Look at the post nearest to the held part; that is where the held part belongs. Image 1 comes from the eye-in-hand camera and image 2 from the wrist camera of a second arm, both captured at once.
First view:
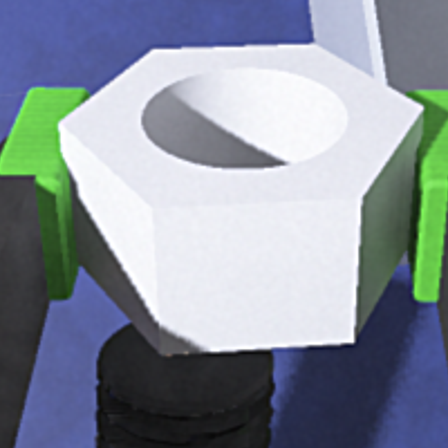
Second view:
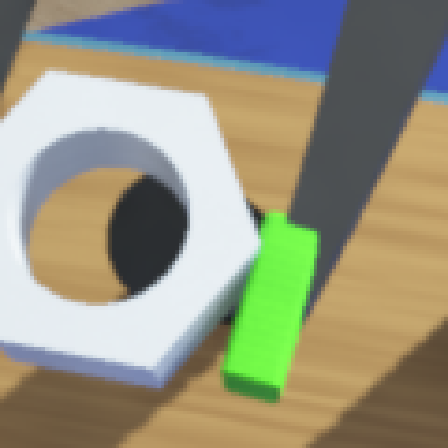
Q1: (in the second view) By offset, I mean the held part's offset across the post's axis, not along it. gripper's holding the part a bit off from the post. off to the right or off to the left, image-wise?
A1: to the left
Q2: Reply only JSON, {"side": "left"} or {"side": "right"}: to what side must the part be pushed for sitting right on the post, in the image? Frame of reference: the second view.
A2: {"side": "right"}
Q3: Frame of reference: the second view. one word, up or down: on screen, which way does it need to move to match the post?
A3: up
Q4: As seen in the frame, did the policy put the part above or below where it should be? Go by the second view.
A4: Below
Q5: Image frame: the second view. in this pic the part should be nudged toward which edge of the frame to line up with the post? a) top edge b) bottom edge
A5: a
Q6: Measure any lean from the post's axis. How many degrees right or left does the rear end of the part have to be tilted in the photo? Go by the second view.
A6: 6° left.
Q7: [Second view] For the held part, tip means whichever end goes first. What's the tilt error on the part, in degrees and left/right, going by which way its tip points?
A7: 6° left
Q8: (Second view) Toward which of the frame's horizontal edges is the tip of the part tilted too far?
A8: Toward the bottom edge
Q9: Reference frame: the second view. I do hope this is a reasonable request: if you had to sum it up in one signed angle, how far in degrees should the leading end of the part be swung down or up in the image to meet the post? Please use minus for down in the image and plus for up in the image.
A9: +9°
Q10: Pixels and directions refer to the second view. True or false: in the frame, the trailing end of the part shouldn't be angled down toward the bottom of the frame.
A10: False
